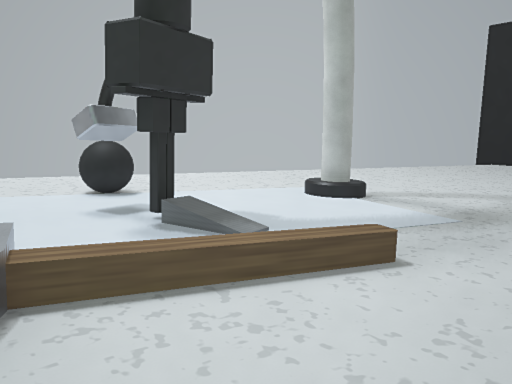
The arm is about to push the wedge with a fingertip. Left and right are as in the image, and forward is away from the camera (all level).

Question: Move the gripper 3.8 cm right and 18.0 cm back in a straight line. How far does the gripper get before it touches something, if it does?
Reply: About 1.8 cm
